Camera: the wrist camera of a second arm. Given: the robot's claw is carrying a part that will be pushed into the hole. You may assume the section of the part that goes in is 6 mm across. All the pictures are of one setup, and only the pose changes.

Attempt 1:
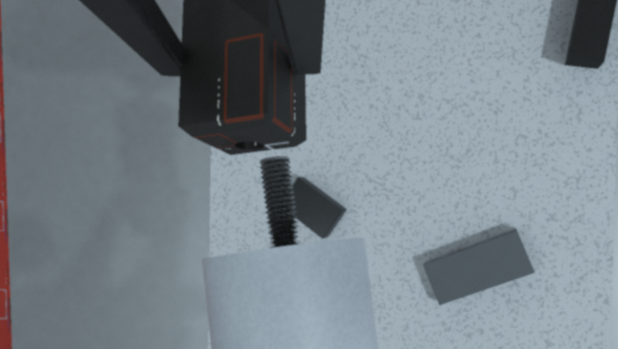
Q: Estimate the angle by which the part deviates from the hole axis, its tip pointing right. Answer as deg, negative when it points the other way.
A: -6
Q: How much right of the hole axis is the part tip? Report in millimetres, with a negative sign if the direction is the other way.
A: 5.4
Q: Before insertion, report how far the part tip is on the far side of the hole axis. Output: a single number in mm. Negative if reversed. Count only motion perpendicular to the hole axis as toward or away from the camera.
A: -28.2
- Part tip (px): (274, 159)
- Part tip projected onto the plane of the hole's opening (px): (274, 103)

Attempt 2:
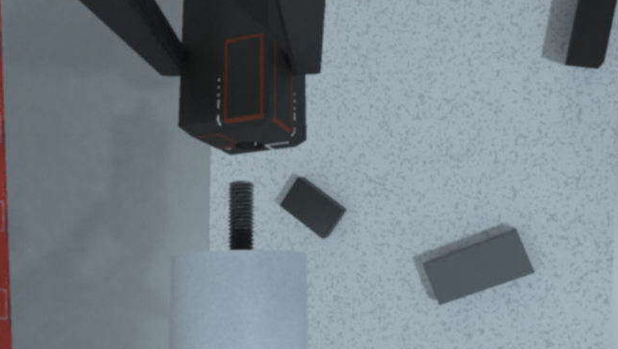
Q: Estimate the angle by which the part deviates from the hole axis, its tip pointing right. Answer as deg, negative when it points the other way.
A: 0
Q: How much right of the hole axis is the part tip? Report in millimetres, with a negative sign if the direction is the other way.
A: -1.7
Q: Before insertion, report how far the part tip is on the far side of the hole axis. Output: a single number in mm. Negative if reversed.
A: -4.0
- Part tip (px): (241, 183)
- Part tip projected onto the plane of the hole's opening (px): (242, 140)

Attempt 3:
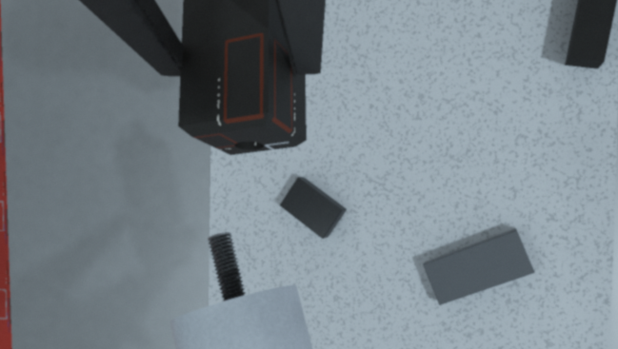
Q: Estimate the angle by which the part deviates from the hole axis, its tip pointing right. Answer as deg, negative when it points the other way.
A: -14
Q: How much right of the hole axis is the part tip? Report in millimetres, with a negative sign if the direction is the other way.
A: -6.8
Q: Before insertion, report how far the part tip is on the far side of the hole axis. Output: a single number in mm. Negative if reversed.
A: 5.8
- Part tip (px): (219, 235)
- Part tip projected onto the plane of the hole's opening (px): (221, 151)

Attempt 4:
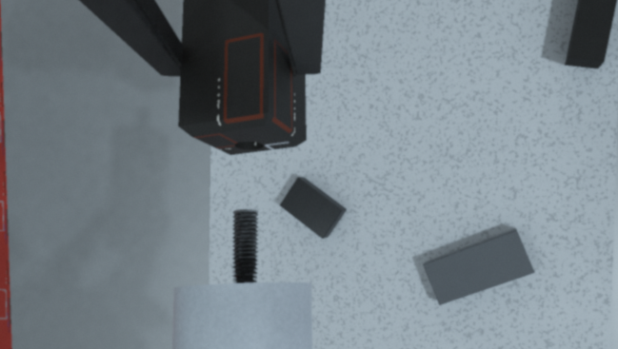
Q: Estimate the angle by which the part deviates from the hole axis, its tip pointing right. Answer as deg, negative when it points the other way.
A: 0
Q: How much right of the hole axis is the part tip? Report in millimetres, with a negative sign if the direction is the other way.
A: -0.7
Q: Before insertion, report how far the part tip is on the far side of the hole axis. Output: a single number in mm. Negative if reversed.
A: -4.3
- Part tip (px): (245, 211)
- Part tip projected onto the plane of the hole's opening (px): (246, 140)

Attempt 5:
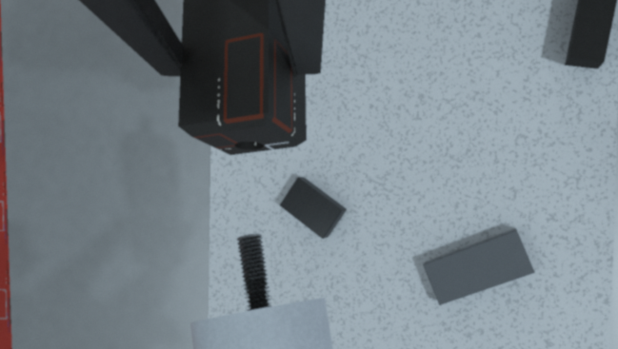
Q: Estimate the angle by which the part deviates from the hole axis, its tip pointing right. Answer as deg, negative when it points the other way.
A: -8
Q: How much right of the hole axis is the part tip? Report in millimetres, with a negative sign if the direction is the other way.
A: 0.2
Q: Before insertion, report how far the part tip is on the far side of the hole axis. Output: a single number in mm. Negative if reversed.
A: -2.7
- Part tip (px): (249, 236)
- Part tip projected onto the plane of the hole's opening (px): (250, 142)

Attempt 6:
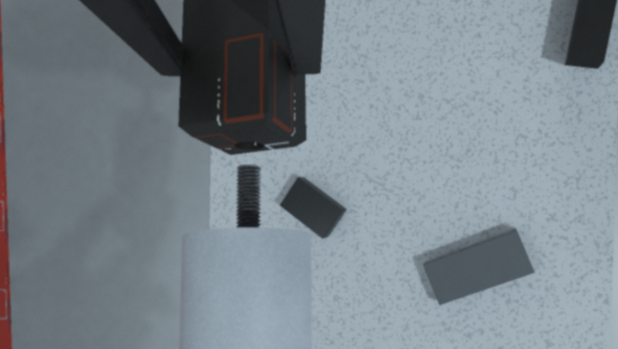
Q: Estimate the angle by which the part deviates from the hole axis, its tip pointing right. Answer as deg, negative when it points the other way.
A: 0
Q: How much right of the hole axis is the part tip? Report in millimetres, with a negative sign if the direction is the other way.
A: 0.0
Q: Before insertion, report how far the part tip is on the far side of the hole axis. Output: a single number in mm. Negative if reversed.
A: 0.0
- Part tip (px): (249, 167)
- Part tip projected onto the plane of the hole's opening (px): (249, 145)

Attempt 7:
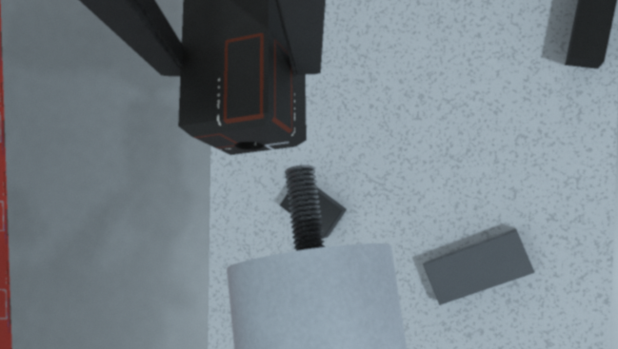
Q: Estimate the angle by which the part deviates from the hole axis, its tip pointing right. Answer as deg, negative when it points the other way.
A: -6
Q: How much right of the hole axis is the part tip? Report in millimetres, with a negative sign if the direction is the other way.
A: 10.7
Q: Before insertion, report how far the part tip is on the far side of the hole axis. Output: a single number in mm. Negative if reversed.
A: -28.7
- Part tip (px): (299, 169)
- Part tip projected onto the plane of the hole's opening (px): (298, 103)

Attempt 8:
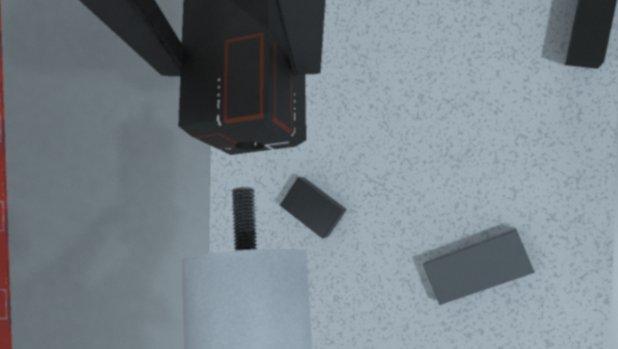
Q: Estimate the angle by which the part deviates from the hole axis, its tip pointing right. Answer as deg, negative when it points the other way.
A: -3
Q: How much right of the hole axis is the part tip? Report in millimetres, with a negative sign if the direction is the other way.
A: -1.3
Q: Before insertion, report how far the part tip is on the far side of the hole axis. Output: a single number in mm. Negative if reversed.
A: 5.3
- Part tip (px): (243, 189)
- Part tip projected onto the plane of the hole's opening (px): (243, 151)
